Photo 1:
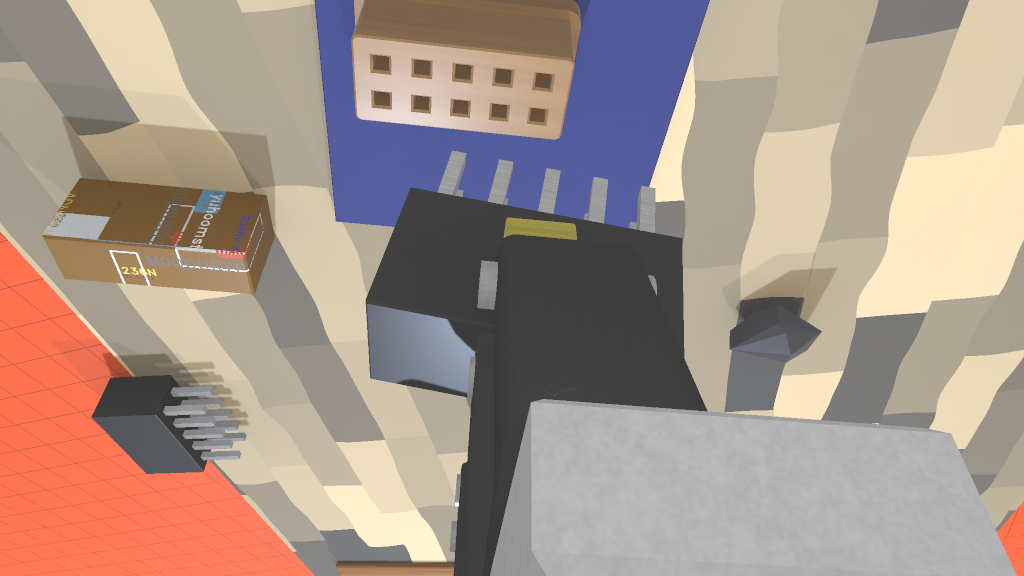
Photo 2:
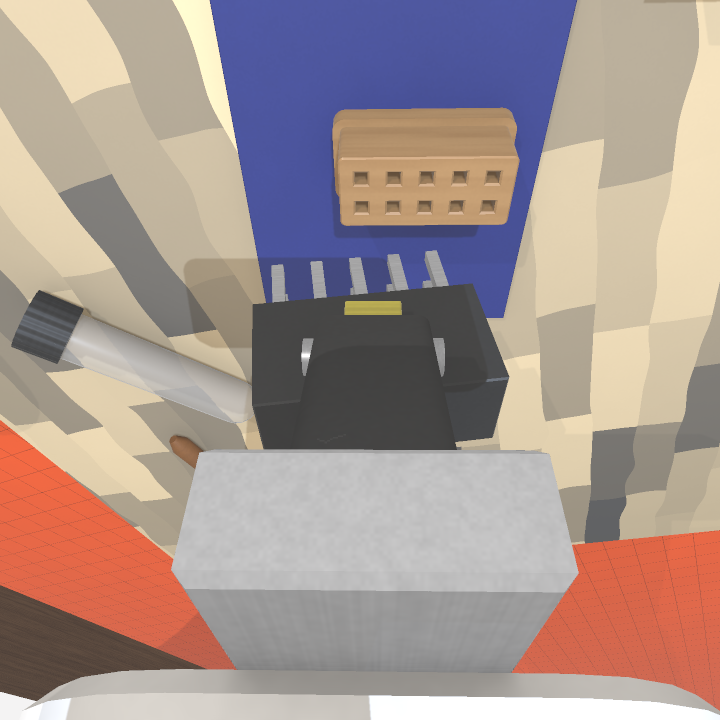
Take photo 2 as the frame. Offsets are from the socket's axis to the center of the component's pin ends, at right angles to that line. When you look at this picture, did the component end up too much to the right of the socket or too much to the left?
left

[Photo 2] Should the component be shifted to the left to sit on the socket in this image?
No

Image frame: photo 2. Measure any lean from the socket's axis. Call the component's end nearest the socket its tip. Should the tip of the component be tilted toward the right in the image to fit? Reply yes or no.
yes

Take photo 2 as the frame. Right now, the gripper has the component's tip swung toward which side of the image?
Left
